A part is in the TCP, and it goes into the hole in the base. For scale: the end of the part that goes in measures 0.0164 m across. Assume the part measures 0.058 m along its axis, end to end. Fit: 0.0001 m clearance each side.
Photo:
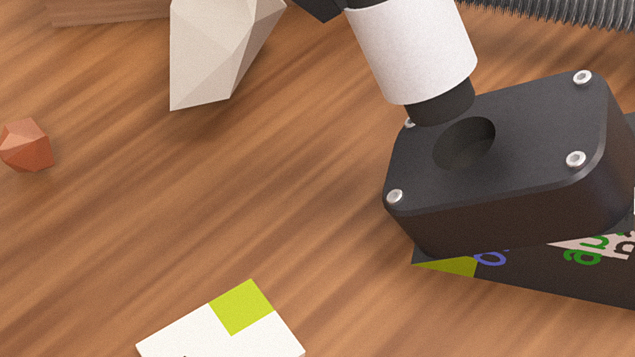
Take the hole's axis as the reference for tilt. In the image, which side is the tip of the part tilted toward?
Left
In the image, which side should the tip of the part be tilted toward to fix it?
Right
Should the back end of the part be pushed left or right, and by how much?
Left, 10°
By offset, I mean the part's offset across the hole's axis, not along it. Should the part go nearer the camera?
Yes
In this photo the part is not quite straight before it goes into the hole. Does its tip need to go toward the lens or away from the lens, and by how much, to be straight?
Away from the lens, 12°
